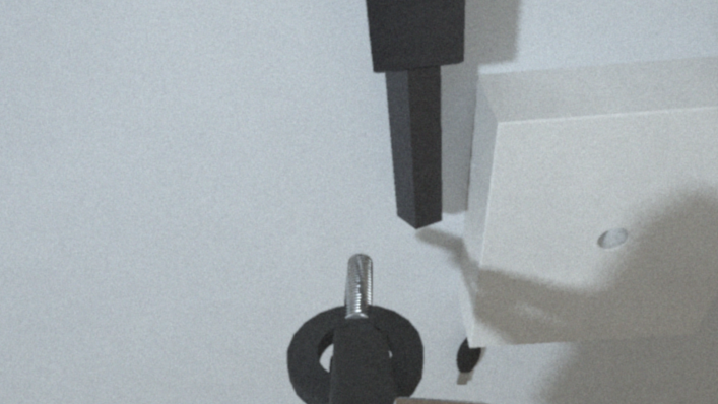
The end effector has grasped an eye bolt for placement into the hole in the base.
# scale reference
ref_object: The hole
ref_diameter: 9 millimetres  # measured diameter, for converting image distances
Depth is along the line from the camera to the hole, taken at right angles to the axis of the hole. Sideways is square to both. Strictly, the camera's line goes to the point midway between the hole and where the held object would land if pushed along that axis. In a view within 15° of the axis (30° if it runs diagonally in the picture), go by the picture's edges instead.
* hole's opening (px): (613, 239)
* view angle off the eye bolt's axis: 36.1°
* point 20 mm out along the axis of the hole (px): (641, 290)
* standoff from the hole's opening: 2.6 mm
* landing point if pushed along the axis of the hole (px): (360, 256)
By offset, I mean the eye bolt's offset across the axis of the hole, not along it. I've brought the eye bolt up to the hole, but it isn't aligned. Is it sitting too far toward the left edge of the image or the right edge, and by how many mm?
The left edge, 75.6 mm
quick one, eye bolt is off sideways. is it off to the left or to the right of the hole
to the left
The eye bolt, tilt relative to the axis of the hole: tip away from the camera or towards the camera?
away
